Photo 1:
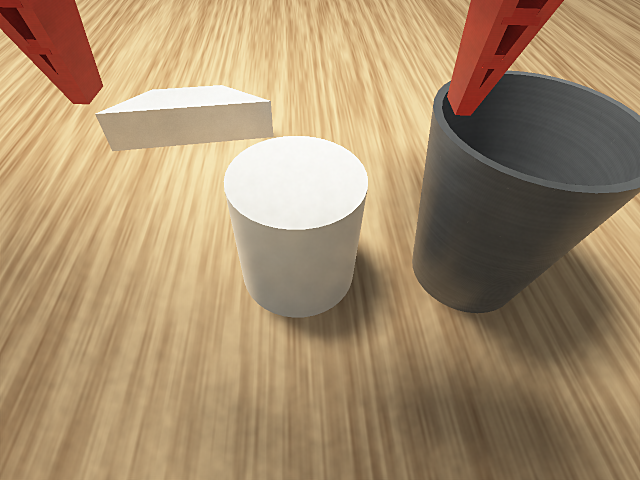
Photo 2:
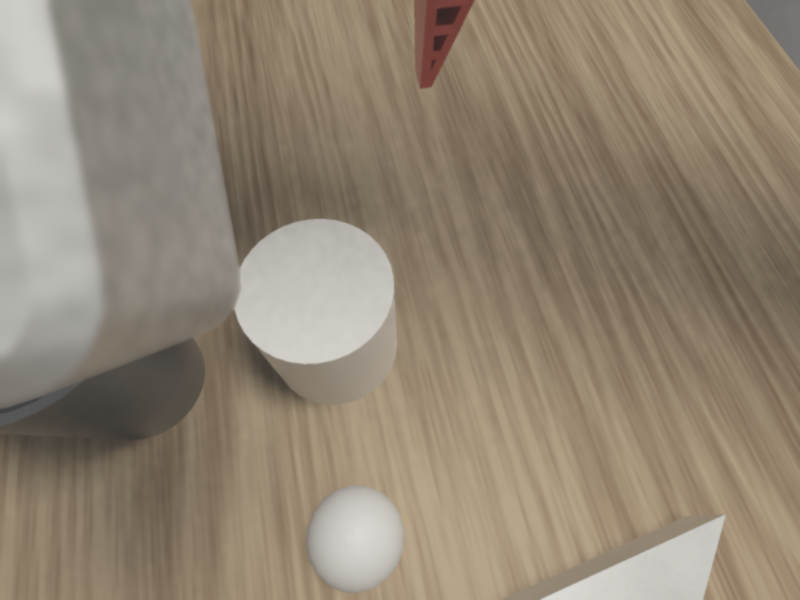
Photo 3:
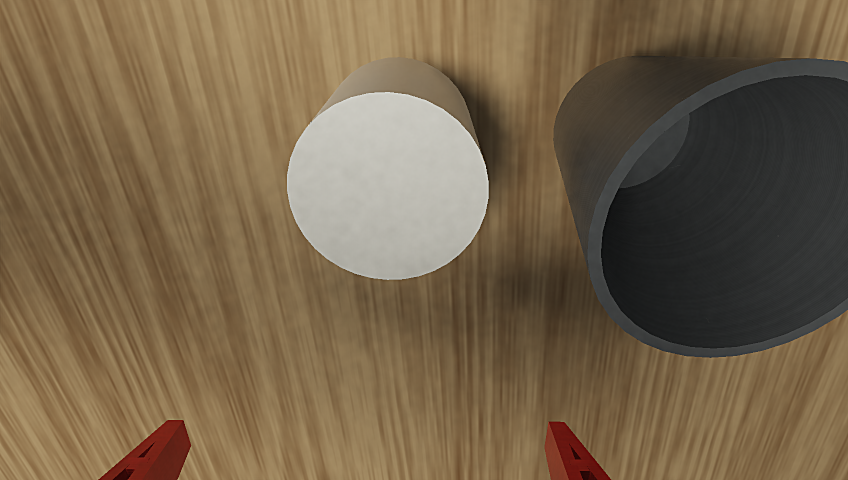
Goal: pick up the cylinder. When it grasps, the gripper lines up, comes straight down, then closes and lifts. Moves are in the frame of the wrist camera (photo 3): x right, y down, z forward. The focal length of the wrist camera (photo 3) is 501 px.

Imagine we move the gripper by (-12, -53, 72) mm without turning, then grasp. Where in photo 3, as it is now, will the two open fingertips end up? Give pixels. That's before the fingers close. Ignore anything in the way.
(243, 225) and (469, 226)

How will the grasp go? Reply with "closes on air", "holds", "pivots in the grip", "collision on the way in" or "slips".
slips
